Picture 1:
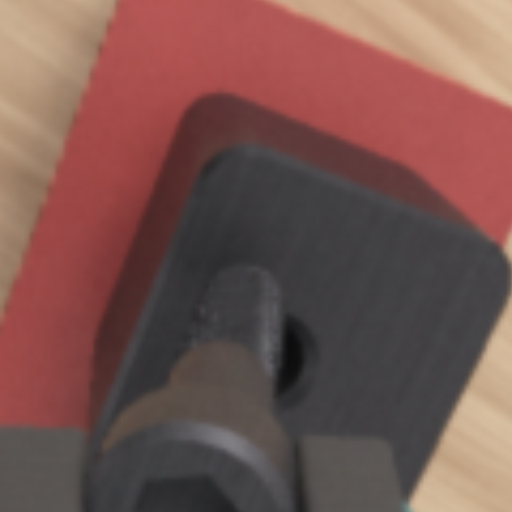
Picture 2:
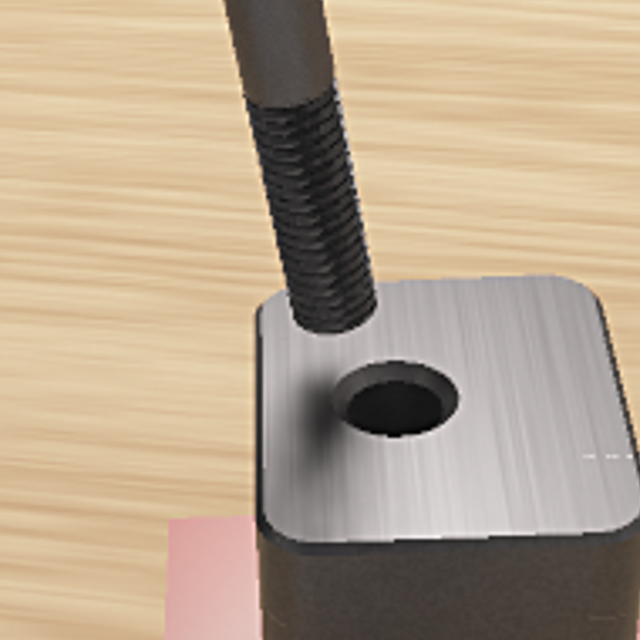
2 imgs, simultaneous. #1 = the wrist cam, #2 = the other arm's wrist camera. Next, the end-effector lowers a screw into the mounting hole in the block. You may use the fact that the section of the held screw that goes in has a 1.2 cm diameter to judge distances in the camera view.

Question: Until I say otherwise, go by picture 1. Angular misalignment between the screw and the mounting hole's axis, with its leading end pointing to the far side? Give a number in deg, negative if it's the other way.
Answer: +3
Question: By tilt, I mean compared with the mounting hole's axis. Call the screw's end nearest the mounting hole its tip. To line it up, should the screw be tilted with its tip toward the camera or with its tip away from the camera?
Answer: Tilt it 3° with its tip toward the camera.
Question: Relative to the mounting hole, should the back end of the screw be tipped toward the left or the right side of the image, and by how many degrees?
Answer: Toward the right side, 8 degrees
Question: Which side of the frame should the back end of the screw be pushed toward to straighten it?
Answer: Right
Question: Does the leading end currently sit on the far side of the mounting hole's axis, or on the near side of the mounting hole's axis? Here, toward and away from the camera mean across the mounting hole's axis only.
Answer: Near side
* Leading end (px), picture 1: x=243, y=305
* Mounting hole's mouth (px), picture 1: x=262, y=363
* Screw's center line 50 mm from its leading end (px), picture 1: x=208, y=436
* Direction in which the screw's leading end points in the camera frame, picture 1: [0.04, -0.34, 0.94]
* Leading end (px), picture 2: x=335, y=309
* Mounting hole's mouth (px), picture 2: x=395, y=398
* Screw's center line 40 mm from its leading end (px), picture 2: x=283, y=50
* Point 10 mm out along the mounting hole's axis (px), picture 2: x=395, y=337
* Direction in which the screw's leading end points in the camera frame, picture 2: [0.20, 0.71, 0.68]
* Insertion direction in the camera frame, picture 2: [0.05, 0.75, 0.66]
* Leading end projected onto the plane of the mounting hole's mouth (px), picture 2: x=336, y=359
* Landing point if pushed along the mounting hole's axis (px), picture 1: x=238, y=288
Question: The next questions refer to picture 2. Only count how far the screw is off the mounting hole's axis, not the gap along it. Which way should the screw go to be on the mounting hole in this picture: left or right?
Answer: right
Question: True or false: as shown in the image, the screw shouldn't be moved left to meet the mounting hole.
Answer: True
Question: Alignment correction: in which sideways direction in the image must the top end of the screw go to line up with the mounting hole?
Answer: Right
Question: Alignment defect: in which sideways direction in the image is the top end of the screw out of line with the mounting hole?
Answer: Left
